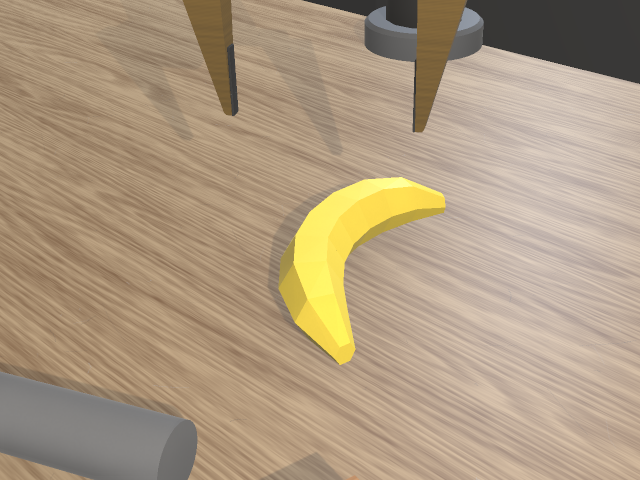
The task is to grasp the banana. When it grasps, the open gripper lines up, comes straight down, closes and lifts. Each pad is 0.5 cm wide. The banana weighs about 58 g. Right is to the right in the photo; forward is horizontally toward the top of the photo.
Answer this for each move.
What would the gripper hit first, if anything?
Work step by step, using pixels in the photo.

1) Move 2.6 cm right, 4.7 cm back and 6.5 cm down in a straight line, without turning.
Path of the gripper's tip: [322, 121] to [388, 310]
Height above the table: 7.0 cm to 0.4 cm
After 6.7 cm, a finger hits the banana at [287, 255].
Answer: The banana
